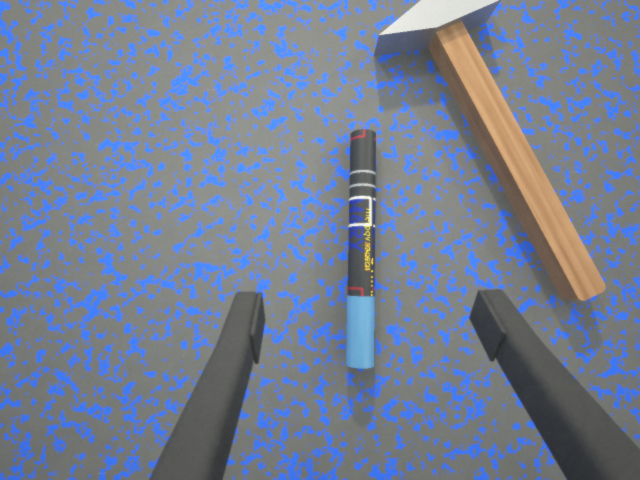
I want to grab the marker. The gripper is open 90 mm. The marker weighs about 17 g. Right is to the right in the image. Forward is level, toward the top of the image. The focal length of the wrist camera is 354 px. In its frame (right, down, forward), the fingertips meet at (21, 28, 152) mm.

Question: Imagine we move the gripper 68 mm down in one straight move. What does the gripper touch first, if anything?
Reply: The table
